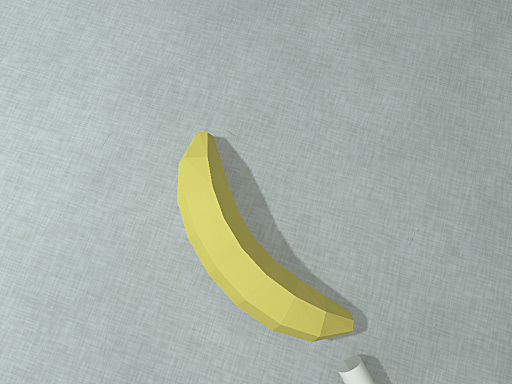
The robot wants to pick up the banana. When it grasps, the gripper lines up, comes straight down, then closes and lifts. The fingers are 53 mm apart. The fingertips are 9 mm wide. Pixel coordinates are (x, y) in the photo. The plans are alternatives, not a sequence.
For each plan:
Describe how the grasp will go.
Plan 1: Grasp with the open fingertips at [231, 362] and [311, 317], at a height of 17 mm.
A finger hits the banana on the way in.
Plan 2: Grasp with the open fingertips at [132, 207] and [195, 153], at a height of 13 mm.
A finger hits the banana on the way in.
